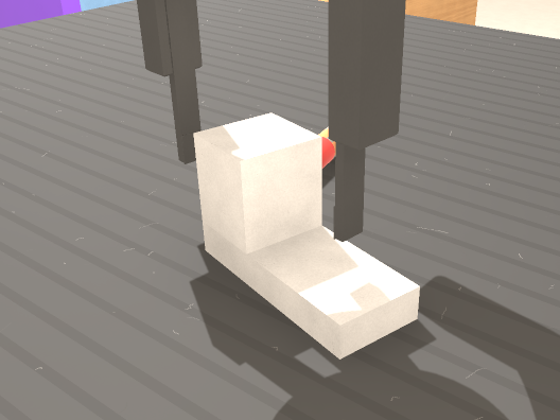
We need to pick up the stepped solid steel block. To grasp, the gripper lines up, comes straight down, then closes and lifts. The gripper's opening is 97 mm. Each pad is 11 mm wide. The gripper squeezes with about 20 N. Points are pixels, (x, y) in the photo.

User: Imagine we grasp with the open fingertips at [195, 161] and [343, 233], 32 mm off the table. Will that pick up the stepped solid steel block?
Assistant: Yes.
